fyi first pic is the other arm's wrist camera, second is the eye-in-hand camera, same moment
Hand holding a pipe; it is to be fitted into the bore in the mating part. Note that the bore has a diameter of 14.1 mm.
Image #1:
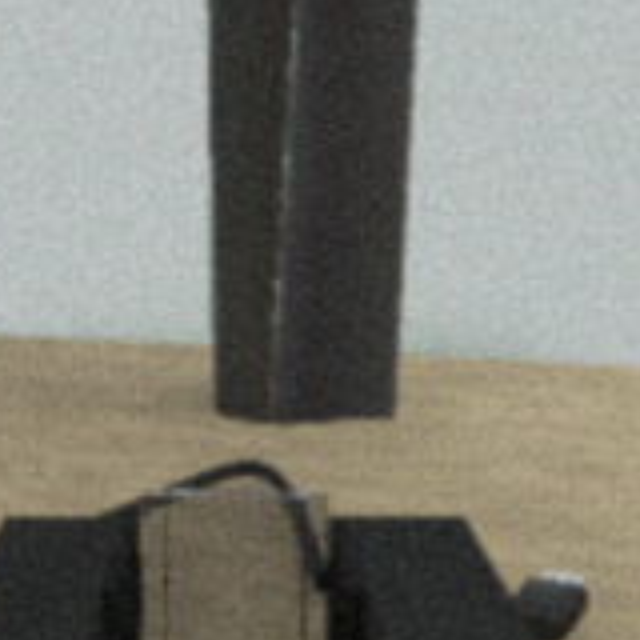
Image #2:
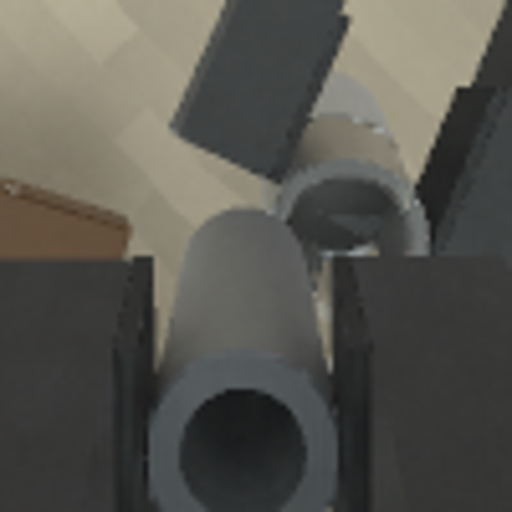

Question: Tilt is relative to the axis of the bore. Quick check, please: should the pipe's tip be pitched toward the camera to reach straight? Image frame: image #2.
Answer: Yes
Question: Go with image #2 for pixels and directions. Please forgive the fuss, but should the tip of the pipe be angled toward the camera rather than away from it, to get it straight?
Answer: Yes
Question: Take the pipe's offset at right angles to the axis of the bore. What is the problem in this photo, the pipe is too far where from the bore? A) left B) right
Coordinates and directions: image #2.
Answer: A
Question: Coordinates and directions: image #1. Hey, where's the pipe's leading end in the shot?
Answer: x=332, y=411
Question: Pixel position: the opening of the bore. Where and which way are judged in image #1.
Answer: x=235, y=492
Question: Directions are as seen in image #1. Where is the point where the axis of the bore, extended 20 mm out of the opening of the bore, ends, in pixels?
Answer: x=237, y=294
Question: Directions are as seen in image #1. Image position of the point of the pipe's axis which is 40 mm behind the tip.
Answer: x=354, y=42
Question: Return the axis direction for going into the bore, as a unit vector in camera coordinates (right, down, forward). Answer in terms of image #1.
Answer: [-0.01, 0.98, -0.21]
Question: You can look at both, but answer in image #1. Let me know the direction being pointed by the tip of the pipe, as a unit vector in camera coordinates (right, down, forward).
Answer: [-0.07, 0.99, -0.10]
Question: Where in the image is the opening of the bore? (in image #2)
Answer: x=346, y=240
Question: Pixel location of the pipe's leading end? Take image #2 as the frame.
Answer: x=244, y=270
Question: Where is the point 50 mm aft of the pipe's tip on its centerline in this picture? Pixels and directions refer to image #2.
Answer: x=243, y=375
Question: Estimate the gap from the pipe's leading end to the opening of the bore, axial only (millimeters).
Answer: 8.1 mm
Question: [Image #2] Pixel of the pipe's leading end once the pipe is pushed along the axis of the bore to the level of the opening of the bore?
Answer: x=243, y=248
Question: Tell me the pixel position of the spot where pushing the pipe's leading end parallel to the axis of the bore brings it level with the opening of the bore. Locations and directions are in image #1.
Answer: x=333, y=490
